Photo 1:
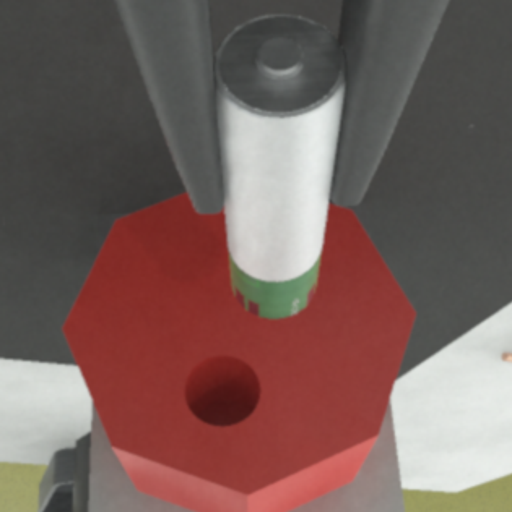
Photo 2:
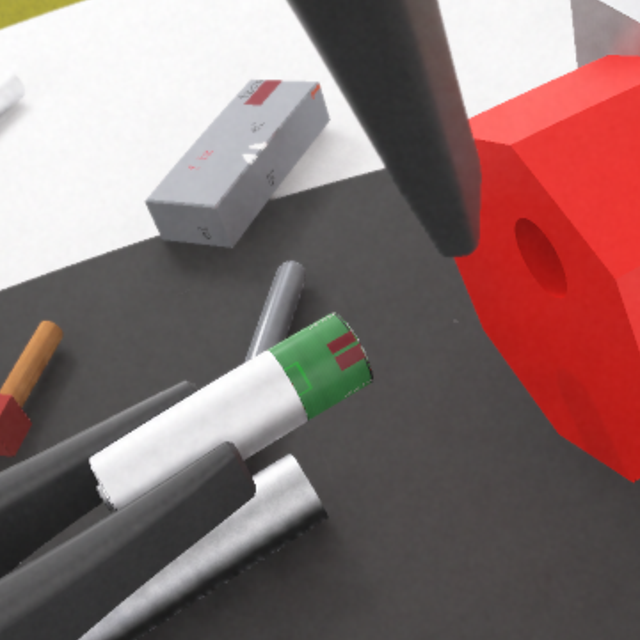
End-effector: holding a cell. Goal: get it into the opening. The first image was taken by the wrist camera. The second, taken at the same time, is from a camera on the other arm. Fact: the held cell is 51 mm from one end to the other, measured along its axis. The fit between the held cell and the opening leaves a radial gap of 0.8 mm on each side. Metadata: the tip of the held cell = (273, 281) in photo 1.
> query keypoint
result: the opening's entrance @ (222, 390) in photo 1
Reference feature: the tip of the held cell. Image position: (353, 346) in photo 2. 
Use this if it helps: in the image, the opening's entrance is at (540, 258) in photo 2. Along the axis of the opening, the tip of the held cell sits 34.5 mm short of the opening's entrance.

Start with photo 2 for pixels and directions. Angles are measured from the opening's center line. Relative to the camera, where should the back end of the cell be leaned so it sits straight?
Away from the camera

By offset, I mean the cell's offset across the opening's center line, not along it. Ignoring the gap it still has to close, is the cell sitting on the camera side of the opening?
No

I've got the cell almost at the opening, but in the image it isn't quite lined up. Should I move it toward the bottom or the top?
bottom

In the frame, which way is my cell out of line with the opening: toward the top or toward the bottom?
top
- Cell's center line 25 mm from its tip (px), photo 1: (276, 197)
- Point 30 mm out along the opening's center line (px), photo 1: (217, 328)
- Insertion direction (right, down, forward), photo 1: [0.01, 0.37, 0.93]
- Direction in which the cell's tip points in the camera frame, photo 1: [0.03, 0.34, 0.94]
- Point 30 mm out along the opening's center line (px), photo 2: (393, 340)
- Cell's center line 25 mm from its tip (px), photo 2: (231, 419)
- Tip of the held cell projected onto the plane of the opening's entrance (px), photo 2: (514, 256)
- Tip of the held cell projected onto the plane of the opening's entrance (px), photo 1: (267, 360)

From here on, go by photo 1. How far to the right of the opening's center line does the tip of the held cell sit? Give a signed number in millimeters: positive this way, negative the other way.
9.6

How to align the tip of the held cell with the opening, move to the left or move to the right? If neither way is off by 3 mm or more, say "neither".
Left
